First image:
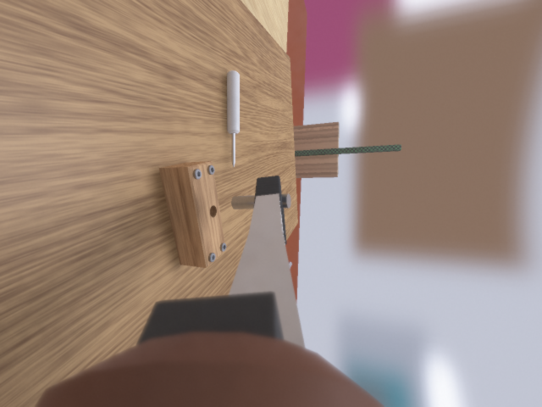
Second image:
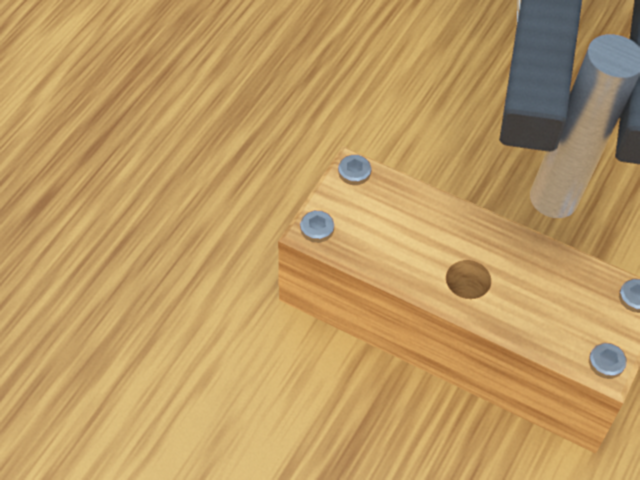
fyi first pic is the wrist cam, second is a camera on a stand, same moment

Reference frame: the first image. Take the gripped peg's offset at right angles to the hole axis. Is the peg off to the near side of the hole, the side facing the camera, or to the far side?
near
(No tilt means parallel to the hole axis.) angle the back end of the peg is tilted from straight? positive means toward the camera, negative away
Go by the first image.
+2.6°
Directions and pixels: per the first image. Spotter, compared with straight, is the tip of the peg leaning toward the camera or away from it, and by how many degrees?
Away from the camera, 2.6°
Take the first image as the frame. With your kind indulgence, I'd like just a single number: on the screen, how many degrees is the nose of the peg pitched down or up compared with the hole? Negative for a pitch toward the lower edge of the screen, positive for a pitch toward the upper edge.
-2.6°
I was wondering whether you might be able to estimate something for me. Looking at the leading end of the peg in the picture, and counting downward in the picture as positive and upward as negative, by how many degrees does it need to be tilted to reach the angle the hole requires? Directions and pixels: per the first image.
-2.6°
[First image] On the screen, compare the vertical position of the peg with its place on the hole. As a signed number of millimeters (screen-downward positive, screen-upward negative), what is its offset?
-6.2 mm
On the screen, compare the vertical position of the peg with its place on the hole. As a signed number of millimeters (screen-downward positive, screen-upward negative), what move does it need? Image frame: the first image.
+6.2 mm
